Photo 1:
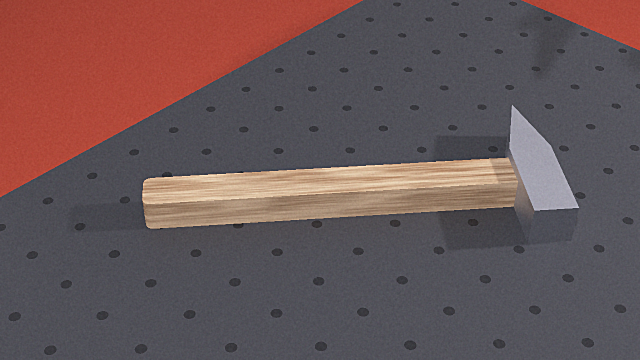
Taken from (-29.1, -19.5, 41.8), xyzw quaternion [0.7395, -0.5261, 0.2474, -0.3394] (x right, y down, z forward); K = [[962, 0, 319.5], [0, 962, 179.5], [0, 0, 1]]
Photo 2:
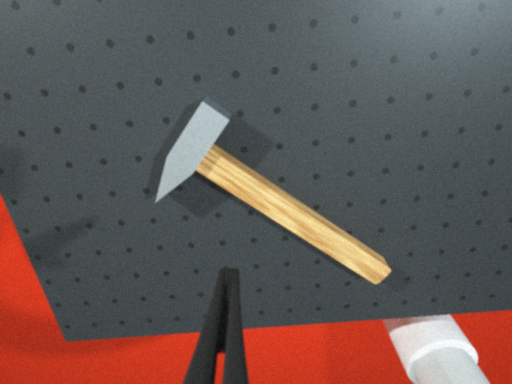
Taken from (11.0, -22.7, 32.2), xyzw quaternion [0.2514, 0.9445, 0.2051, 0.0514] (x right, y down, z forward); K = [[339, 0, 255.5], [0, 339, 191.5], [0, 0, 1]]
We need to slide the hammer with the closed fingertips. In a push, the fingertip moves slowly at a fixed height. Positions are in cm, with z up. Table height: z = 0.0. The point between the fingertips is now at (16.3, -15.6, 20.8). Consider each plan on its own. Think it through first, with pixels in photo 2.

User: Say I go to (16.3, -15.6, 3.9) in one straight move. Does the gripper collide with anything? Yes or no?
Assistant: Path of the gripper's tip: (229, 272) to (242, 149)
Height above the table: 20.8 cm to 3.9 cm
Nothing is in the way.
Answer: No

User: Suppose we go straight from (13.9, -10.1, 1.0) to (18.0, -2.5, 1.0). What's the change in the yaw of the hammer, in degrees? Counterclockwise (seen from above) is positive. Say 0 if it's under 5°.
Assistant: Center of mass: (207, 156)
Path: (292, 175) to (290, 248)
Looking along the push, its line passes 8.2 cm left of the center of mass.
Pushing on the left turns it clockwise.
Answer: -20

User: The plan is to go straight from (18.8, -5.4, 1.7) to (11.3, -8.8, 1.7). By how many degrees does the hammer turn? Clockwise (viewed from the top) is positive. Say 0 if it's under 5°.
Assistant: Center of mass: (207, 156)
Path: (271, 236) to (323, 176)
Looking along the push, its line passes 10.2 cm right of the center of mass.
Pushing on the right turns it counterclockwise.
Answer: -31

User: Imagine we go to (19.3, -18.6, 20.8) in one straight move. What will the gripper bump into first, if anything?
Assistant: Path of the gripper's tip: (229, 272) to (125, 249)
Height above the table: 20.8 cm to 20.8 cm
Nothing is in the way.
Answer: Nothing

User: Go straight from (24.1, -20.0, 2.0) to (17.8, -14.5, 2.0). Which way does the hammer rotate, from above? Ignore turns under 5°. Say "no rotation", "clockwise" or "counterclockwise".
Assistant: Center of mass: (207, 156)
Path: (145, 143) to (234, 161)
Looking along the push, its line passes 0.2 cm left of the center of mass.
That leaves almost no lever to turn it.
Answer: no rotation

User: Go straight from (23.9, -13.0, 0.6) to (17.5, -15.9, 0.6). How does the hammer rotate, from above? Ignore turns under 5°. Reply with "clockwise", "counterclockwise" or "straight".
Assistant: Center of mass: (207, 156)
Path: (193, 196) to (231, 142)
Looking along the push, its line passes 1.2 cm right of the center of mass.
Pushing on the right turns it counterclockwise.
Answer: counterclockwise

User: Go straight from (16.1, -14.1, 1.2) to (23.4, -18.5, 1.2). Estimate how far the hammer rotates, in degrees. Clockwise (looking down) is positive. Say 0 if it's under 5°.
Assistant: Center of mass: (207, 156)
Path: (252, 153) to (163, 151)
Looking along the push, its line passes 0.3 cm right of the center of mass.
The fingertip meets that side 56° from head-on, so it slides along it, and the force ends up right of the center of mass.
That turns it counterclockwise.
Answer: -17

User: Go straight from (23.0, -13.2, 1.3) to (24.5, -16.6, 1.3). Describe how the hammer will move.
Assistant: Center of mass: (207, 156)
Path: (198, 193) to (165, 173)
Looking along the push, its line passes 3.9 cm left of the center of mass.
Pushing on the left turns it clockwise.
Answer: It slides, and turns clockwise by about 15° (seen from above).
